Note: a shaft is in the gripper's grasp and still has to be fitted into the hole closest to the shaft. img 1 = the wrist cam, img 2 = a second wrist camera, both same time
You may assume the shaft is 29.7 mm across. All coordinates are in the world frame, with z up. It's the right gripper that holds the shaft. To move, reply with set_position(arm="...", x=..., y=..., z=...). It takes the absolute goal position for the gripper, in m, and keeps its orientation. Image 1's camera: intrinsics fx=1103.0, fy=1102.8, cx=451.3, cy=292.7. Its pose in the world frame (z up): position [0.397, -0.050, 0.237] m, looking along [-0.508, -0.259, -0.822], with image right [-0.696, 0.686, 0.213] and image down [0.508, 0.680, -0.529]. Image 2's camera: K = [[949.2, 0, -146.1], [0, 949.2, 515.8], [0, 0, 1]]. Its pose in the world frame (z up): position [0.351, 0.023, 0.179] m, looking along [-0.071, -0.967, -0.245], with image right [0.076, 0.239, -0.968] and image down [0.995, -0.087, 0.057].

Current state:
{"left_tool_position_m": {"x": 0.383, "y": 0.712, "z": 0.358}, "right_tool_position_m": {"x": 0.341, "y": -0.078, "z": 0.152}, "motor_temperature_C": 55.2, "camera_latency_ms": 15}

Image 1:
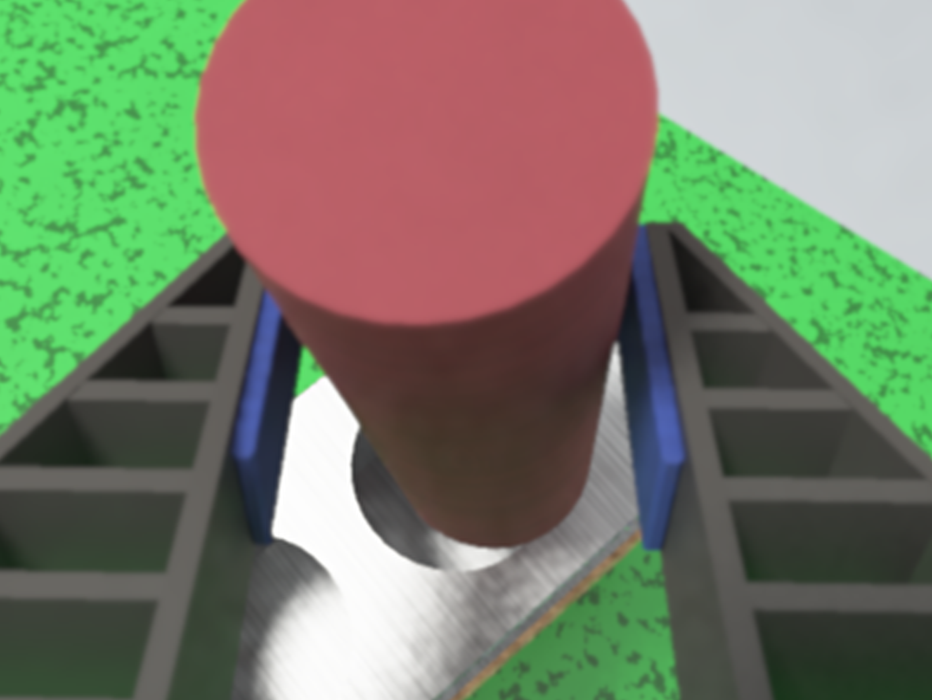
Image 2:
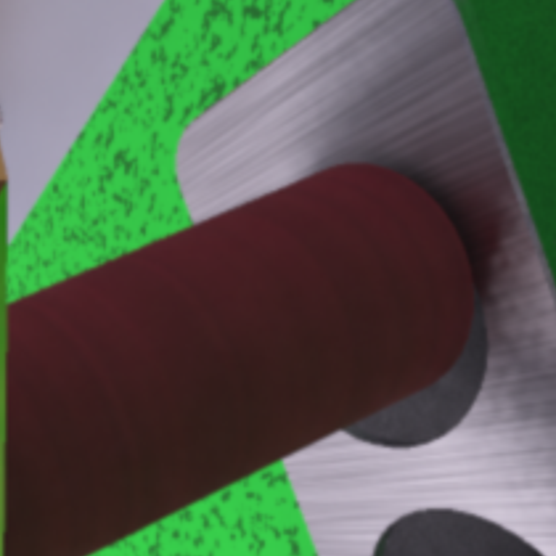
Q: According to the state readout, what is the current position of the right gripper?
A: {"x": 0.341, "y": -0.078, "z": 0.152}
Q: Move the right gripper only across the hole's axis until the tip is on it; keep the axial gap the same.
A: set_position(arm="right", x=0.346, y=-0.081, z=0.150)
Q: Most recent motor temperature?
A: 55.2 C
